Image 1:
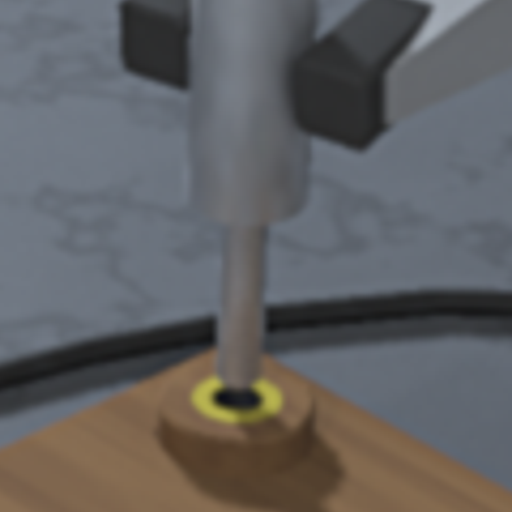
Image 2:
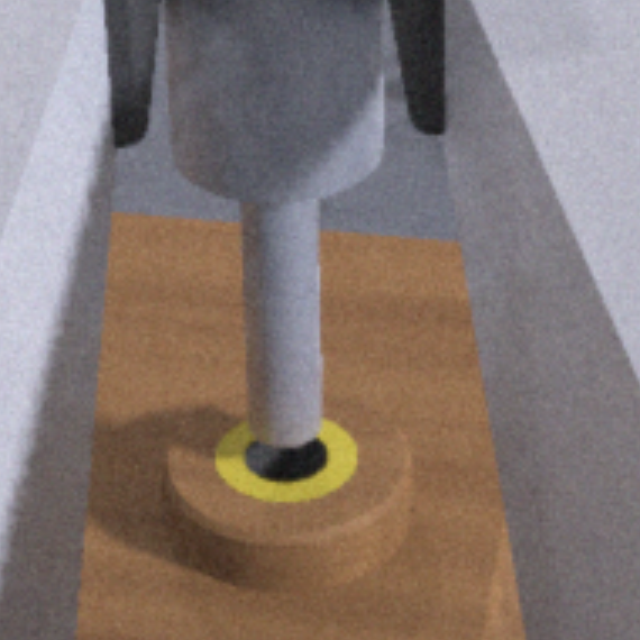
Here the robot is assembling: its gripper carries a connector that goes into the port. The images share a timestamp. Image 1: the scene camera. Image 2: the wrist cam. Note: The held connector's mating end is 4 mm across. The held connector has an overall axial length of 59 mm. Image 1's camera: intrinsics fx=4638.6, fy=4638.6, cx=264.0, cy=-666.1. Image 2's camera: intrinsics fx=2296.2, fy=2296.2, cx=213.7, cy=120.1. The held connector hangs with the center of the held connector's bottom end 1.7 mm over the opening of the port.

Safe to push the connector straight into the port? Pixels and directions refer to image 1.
Yes. It's lined up and straight, so guide it straight in.
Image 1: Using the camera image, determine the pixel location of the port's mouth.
[237, 398]
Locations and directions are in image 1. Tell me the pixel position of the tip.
[238, 381]
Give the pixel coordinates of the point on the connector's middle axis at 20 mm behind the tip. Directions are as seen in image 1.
[247, 175]
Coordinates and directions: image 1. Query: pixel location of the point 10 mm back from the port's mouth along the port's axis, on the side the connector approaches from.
[242, 296]
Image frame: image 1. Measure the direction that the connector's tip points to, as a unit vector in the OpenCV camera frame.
[-0.04, 0.95, 0.30]
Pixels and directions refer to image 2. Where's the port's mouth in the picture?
[286, 456]
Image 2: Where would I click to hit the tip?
[285, 432]
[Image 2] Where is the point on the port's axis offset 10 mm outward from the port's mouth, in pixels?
[280, 305]
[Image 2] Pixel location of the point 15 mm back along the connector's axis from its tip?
[278, 198]
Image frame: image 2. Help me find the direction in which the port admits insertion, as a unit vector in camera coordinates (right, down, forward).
[0.04, 0.87, 0.50]
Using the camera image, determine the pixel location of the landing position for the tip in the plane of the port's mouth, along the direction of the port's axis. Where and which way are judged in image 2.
[286, 457]
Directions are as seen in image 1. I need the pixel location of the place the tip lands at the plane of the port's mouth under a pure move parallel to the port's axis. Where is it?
[237, 398]
